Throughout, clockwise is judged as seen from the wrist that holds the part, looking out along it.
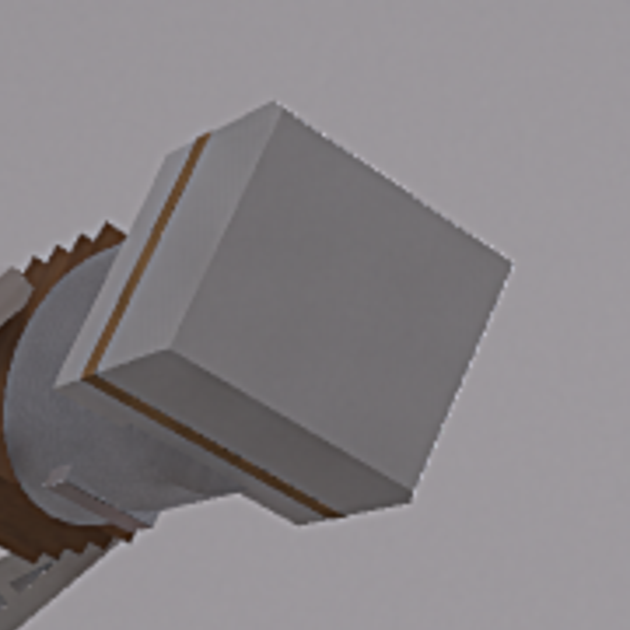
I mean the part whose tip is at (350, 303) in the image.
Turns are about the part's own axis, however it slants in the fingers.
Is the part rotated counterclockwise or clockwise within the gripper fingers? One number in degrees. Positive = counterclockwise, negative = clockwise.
-22

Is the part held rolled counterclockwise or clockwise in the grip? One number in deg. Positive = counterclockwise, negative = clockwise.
-22
